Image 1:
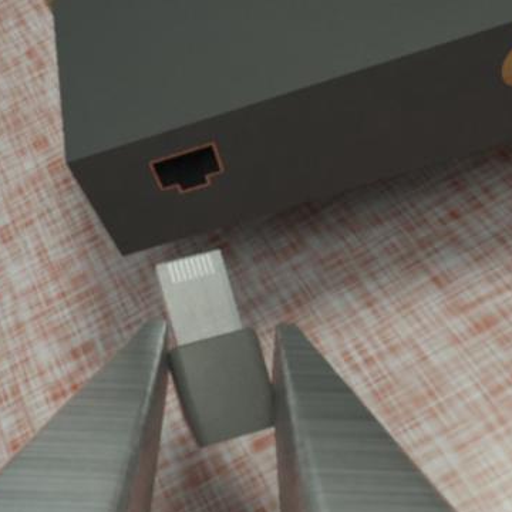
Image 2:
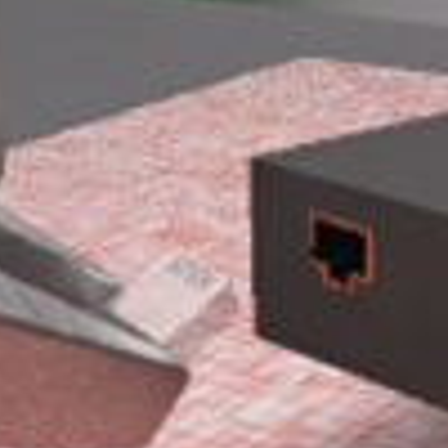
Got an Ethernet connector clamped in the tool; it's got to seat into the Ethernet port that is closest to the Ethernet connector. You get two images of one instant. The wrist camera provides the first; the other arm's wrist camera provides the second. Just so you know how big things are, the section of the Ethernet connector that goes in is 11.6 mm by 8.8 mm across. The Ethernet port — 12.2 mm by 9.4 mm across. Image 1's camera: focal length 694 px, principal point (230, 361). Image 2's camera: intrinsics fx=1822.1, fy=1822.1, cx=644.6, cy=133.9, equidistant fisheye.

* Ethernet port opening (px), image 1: (186, 167)
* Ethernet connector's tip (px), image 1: (186, 261)
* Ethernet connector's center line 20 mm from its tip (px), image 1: (216, 368)
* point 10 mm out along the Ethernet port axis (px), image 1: (194, 204)
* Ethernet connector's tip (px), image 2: (207, 278)
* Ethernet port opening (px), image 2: (339, 247)
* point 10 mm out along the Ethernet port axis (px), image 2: (287, 261)
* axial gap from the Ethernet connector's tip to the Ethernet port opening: 22 mm
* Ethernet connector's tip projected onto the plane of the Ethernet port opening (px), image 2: (322, 246)
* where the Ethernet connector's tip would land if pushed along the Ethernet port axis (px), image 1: (170, 175)
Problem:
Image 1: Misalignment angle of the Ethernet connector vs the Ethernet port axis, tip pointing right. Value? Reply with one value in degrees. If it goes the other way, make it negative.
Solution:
-5
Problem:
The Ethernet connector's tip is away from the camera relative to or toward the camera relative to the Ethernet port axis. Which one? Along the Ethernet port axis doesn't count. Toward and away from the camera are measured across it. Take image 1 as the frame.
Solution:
away
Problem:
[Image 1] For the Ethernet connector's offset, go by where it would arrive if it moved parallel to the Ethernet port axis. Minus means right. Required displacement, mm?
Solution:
-4 mm
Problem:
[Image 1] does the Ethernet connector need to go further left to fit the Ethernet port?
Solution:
no
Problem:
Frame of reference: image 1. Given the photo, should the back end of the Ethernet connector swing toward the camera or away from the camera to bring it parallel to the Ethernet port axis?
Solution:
toward
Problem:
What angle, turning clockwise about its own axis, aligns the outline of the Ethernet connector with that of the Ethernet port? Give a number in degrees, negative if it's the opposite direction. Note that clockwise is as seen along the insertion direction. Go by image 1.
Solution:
-15
